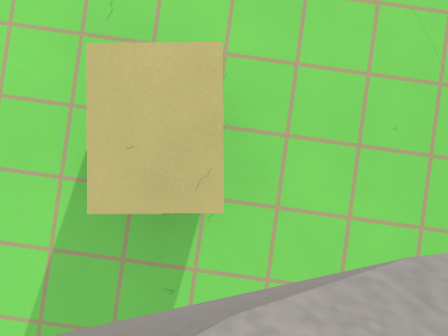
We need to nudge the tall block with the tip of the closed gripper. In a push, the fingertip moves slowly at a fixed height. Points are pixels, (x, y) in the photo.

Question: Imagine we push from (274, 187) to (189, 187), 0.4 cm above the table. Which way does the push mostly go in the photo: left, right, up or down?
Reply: left

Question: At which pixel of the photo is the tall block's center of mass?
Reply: (156, 134)

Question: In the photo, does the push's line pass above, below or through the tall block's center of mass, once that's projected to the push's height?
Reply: Below it

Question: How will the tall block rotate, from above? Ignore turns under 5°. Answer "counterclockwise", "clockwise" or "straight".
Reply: clockwise
